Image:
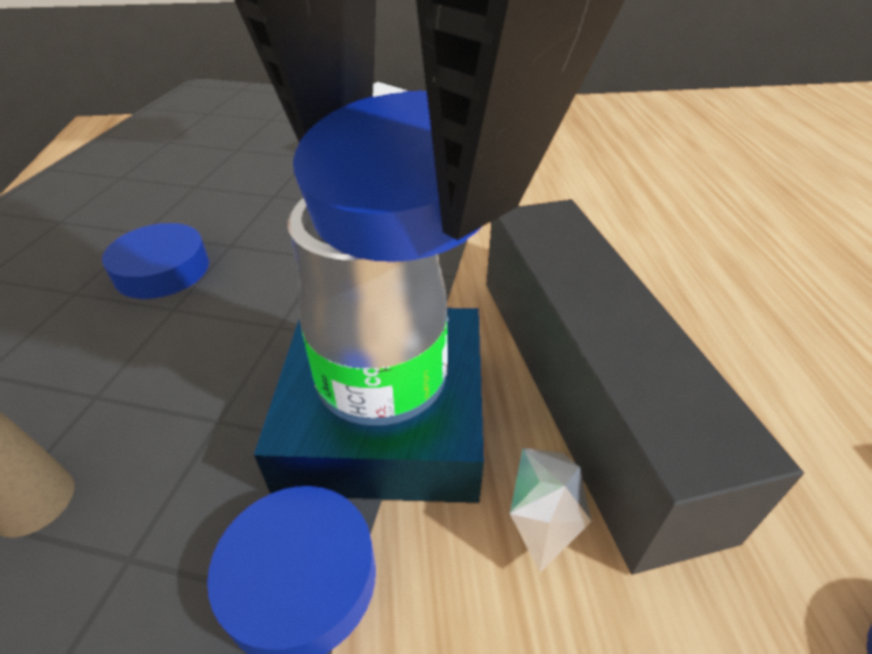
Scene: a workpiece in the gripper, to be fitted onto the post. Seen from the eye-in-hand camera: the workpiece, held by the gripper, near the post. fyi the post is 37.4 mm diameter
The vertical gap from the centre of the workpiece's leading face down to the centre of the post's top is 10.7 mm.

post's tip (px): (363, 213)
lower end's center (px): (404, 195)
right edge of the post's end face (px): (434, 208)
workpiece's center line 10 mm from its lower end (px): (397, 156)
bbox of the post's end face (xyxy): [290, 178, 434, 255]
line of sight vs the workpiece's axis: 52.8°
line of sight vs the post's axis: 59.1°
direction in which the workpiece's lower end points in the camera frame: [0.10, 0.61, 0.78]
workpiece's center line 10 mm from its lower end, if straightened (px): (402, 152)
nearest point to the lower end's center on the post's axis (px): (359, 173)
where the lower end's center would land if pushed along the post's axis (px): (406, 235)
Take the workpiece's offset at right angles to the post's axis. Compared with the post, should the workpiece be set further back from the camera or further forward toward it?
Further back
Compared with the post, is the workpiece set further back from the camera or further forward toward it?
Further forward
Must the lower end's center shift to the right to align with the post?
no
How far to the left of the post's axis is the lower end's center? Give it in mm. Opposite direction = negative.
-9.9
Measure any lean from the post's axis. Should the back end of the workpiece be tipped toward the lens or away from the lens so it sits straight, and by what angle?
Away from the lens, 7.8°
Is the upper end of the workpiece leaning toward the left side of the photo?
Yes
